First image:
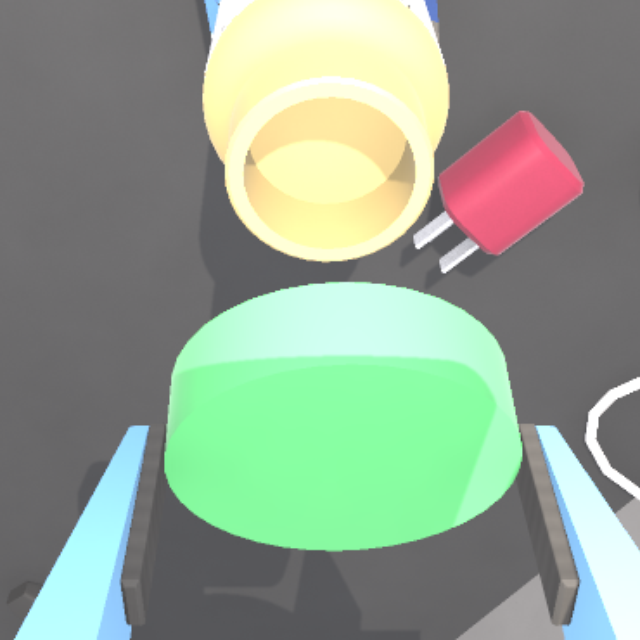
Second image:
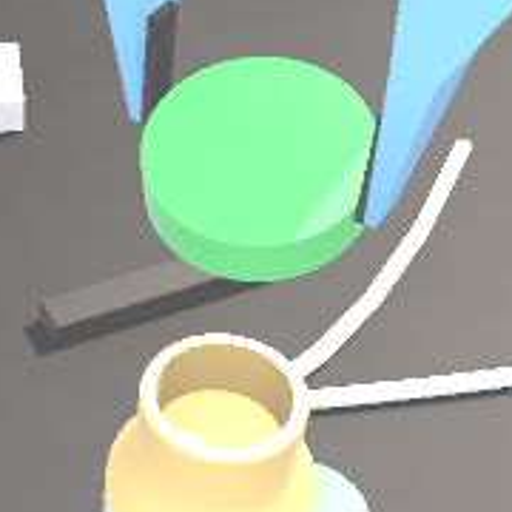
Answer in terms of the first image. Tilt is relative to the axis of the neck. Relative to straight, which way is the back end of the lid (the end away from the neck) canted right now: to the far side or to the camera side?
Far side
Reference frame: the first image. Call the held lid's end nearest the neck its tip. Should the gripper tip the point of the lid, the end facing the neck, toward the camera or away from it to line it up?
Away from it
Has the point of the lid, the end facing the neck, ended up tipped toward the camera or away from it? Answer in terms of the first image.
Toward the camera
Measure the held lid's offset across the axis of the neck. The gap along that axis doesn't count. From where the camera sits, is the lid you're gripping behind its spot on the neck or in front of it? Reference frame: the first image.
In front
